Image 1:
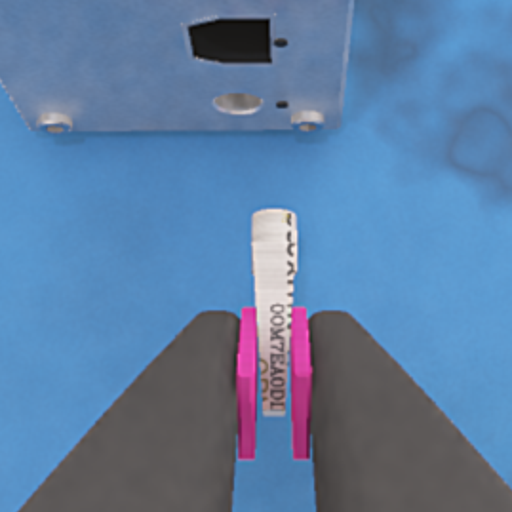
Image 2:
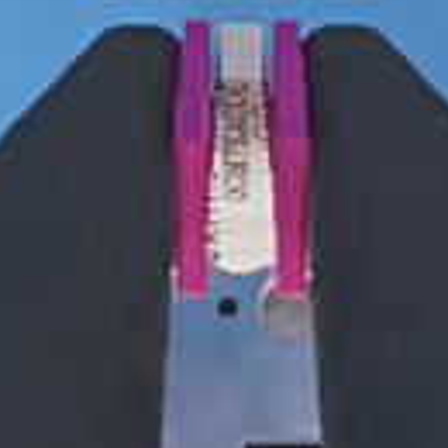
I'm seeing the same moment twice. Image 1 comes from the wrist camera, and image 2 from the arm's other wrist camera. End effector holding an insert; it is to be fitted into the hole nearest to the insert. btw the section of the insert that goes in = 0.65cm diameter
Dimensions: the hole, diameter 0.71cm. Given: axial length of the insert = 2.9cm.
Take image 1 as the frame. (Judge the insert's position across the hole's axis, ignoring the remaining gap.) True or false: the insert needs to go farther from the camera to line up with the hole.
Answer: True
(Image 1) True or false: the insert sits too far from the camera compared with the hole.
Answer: False
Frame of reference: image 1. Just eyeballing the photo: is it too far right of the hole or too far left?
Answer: It's too far right.
